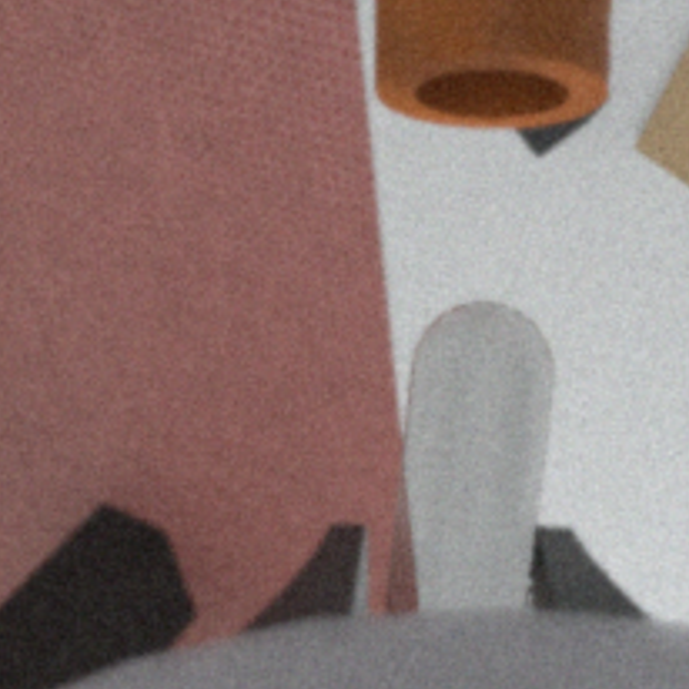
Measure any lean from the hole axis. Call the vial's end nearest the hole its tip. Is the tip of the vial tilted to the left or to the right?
The tip is tilted to the right.
